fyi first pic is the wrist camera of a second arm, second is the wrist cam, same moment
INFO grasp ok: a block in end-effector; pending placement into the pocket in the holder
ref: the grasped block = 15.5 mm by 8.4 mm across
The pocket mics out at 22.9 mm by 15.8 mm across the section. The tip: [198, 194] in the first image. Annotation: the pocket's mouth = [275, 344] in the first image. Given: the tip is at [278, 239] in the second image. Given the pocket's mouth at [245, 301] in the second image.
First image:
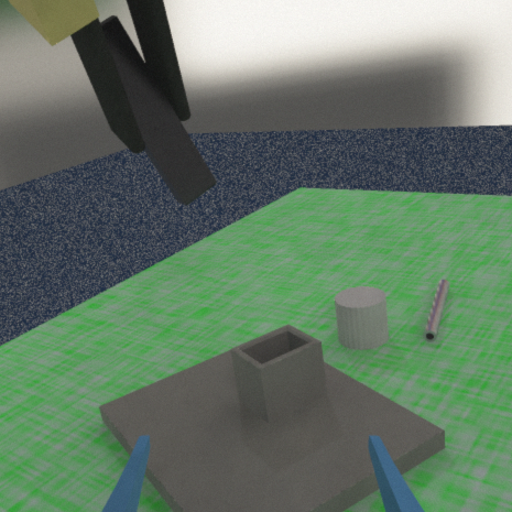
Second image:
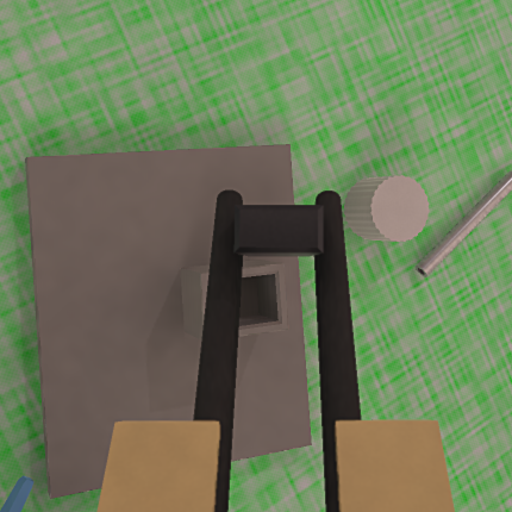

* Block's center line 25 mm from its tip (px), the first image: [163, 138]
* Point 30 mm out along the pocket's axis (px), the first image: [265, 276]
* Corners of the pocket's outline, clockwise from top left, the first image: [241, 348], [286, 328], [309, 341], [262, 362]
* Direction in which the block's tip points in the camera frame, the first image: [0.48, 0.76, 0.43]
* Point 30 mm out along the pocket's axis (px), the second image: [278, 311]
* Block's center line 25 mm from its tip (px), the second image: [278, 236]
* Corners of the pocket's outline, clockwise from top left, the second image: [210, 281], [276, 273], [279, 321], [213, 330]
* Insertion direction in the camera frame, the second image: [-0.40, 0.04, 0.92]
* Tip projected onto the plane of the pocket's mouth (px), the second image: [209, 234]
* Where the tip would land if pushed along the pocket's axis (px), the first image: [223, 335]

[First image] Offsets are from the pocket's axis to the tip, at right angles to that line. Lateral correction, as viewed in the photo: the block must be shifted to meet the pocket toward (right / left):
Right

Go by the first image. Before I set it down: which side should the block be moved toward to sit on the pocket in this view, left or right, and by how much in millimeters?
Right, 20.2 millimeters

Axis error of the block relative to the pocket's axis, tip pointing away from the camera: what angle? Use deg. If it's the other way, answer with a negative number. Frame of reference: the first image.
5

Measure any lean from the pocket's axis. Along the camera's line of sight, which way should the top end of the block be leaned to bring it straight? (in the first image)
Away from the camera

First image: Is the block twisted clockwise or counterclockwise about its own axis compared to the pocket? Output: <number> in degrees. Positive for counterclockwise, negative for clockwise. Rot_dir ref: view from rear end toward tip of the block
-5

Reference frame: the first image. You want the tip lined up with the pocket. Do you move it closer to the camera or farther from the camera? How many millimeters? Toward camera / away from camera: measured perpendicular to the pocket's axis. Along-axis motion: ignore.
15.4 mm closer

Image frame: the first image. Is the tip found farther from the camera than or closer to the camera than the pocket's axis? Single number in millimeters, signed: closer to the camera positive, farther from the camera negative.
-15.4

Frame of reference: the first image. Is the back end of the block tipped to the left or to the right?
left

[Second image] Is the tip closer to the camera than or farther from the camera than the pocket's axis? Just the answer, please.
Closer
